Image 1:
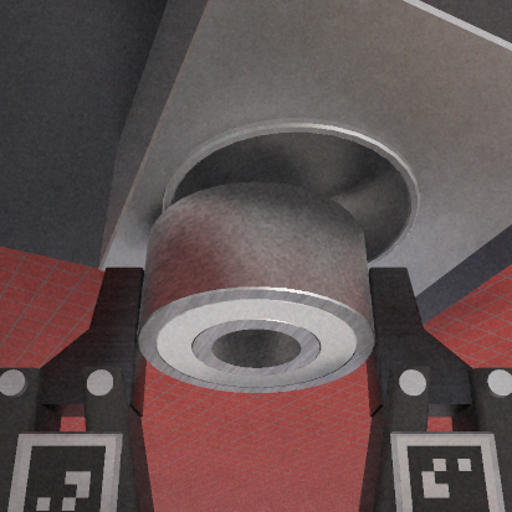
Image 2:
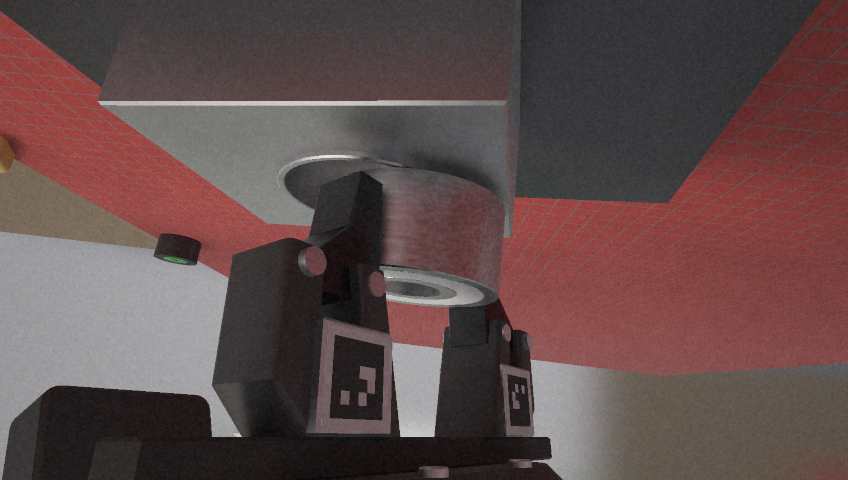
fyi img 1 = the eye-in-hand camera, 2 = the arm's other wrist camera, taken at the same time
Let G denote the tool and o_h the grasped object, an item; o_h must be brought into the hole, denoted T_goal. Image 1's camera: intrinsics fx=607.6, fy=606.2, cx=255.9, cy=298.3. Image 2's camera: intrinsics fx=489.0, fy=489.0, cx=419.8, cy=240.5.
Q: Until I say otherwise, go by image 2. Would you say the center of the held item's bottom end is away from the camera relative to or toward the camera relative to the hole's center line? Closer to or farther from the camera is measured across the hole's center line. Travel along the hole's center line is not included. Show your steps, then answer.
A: Image 2: leading end at (418, 206), hole at (371, 200)
Image 1: leading end at (256, 253), hole at (289, 220)
Let g be the gap along the axis, d the offset away from image 2's camera, and s the offset to the right in image 2
s ≈ 11.9 mm
In image 2 it looks -0.6 mm out along the axis: 0.94 g + 0.35 d - 0.02 s = -0.6
In image 1 it looks 6.4 mm out along the axis: 0.79 g - 0.43 d + 0.44 s = 6.4
Solving: g = 0.4 mm, d = -2.0 mm
Final answer: toward
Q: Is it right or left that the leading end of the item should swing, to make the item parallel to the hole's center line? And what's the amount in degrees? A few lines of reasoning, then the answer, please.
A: Leading end at (418, 206)
20 mm back along its center line: (408, 284)
If it were straight, that would be at (408, 284)
The difference has a component of 0.0 px right
At about 4.19 px/mm, that's 0.0 / 4.19 = 0.0 mm
Its tail end leans asin(0.0 / 20) = 0° that way
Final answer: 0°
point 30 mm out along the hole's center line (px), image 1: (294, 368)
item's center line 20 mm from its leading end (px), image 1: (256, 343)
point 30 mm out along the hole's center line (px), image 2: (352, 318)
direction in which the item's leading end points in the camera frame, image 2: [0.12, -0.95, 0.29]
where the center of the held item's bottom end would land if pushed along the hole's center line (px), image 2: (418, 204)
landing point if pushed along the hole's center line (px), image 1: (256, 252)
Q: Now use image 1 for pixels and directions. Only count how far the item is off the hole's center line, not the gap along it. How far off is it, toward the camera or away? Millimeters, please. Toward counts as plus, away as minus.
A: -10.2 mm
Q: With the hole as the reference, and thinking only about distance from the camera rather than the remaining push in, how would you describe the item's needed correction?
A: Closer to the camera
